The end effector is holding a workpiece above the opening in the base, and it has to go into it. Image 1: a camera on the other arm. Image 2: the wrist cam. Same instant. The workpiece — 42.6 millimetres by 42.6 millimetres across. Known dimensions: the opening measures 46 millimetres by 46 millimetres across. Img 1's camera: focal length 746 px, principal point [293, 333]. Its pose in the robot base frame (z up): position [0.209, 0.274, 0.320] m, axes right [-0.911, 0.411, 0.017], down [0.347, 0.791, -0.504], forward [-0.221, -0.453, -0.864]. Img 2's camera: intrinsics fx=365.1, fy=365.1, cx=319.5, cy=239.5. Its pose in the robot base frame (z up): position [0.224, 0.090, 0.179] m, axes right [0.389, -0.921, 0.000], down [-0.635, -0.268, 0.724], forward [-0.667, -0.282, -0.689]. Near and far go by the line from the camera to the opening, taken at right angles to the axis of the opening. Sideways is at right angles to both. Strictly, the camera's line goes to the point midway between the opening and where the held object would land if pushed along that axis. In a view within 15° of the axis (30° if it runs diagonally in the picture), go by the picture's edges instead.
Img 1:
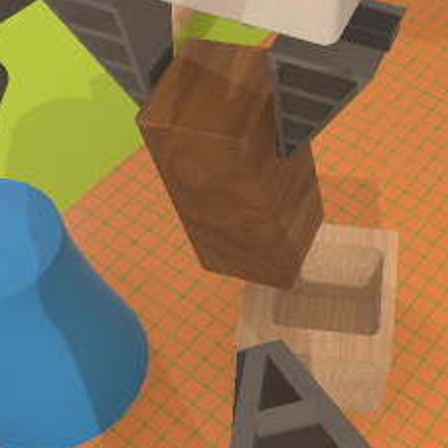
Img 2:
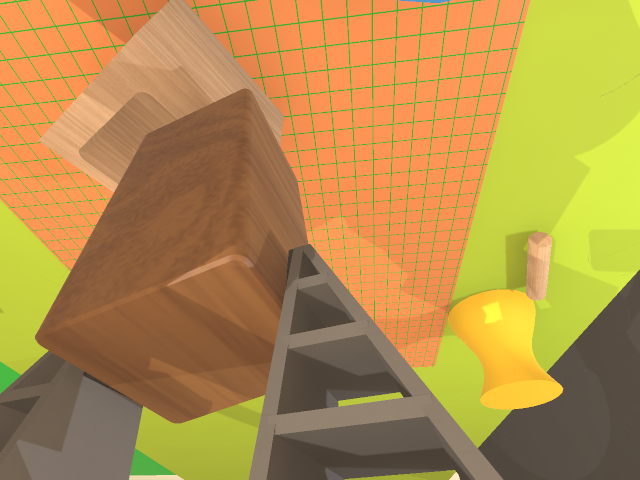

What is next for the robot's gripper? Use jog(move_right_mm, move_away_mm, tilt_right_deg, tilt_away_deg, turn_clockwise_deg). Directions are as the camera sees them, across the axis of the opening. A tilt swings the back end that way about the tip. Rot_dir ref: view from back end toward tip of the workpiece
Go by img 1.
jog(29.0, -15.1, 10, 0, -15)

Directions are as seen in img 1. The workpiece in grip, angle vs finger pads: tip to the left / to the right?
right
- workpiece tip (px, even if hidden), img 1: [263, 241]
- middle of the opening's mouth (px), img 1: [329, 285]
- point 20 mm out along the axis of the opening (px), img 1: [331, 258]
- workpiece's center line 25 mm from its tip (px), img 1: [251, 203]
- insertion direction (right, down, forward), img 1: [-0.02, 0.50, 0.86]
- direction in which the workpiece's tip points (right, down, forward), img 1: [0.16, 0.50, 0.85]
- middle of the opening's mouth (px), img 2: [157, 163]
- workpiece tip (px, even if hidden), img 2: [226, 161]
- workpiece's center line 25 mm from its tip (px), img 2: [221, 197]
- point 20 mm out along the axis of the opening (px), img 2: [141, 194]
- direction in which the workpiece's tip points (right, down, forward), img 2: [-0.14, -0.63, 0.76]
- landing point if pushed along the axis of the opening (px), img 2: [230, 147]
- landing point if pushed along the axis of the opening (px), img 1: [263, 254]

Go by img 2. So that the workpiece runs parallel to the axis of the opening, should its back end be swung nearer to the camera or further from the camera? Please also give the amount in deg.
further, 10°

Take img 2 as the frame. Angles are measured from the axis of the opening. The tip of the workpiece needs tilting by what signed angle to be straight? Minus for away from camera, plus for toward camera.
+10°

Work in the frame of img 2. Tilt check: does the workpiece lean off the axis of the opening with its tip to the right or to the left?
left

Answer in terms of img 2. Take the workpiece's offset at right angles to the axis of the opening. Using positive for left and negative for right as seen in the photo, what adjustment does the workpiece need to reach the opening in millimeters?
+23.1 mm

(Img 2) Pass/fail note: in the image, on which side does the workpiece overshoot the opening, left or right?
Right
